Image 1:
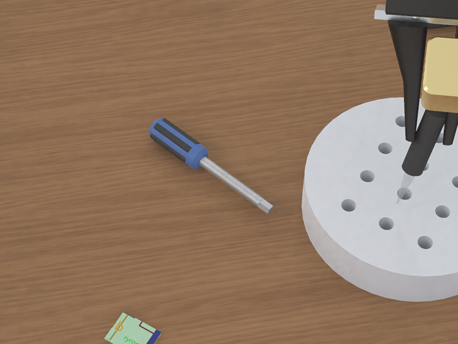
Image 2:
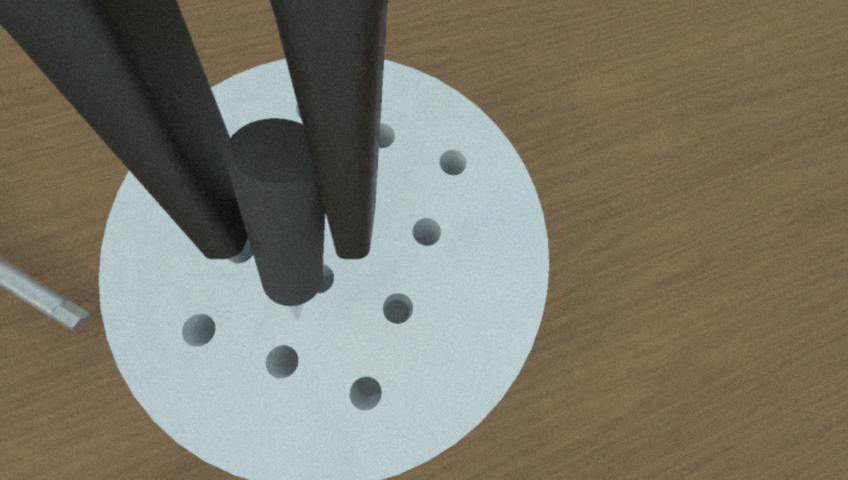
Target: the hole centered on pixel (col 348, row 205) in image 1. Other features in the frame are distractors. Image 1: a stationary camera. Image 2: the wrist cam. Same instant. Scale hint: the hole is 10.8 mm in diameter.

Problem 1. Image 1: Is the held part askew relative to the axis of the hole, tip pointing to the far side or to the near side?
Near side
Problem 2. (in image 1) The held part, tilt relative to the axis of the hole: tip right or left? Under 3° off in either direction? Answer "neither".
Left
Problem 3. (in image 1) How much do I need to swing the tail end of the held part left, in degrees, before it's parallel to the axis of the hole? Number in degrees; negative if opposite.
8.0
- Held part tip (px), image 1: (397, 203)
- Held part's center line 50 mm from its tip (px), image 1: (420, 149)
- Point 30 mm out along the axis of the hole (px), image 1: (352, 181)
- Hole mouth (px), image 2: (198, 330)
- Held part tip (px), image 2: (297, 317)
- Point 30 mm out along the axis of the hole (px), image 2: (144, 329)
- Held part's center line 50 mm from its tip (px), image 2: (289, 246)
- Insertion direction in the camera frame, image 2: [-0.08, 0.23, 0.97]
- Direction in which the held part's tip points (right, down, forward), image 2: [-0.24, 0.49, 0.84]
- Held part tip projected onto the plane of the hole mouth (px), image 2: (301, 318)
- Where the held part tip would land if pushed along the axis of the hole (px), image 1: (395, 208)
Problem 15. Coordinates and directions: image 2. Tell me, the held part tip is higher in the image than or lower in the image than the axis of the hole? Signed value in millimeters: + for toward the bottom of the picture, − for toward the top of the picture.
-5
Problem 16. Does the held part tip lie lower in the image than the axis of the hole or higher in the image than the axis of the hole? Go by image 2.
Higher
